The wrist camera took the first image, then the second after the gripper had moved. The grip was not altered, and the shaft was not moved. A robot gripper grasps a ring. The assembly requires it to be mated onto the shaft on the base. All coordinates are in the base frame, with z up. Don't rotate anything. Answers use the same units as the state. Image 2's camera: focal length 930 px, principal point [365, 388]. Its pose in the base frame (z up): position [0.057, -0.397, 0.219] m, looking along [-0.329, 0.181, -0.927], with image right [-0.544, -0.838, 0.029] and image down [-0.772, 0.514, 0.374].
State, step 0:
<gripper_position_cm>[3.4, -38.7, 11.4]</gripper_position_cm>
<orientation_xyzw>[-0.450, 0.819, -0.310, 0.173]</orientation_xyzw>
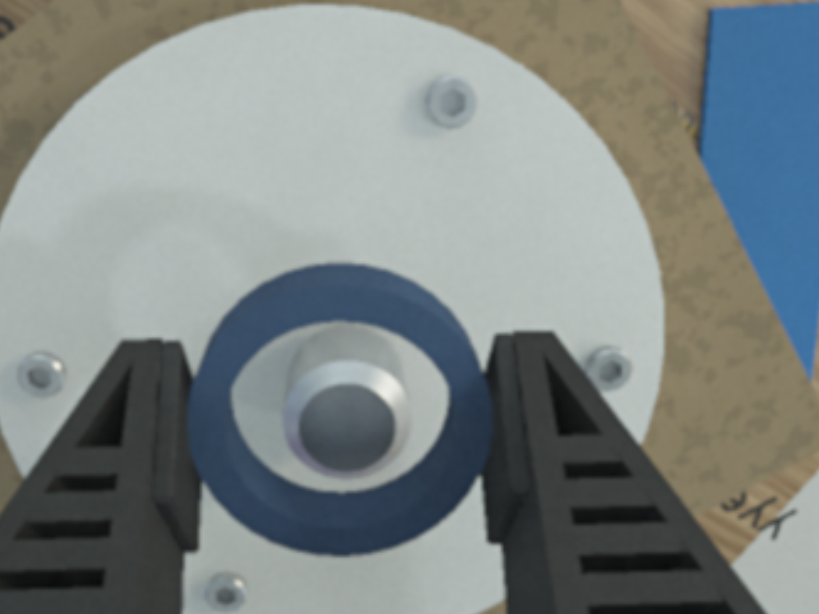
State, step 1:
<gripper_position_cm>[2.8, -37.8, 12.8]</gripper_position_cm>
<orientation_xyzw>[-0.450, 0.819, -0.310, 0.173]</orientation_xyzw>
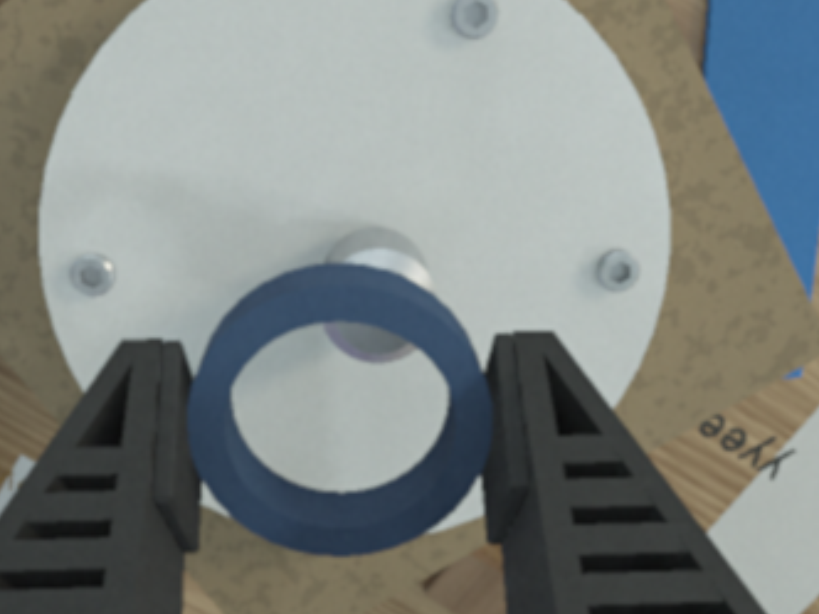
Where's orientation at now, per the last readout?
[-0.450, 0.819, -0.310, 0.173]
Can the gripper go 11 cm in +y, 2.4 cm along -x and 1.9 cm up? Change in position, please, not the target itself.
[-2.4, 11.0, 1.9]
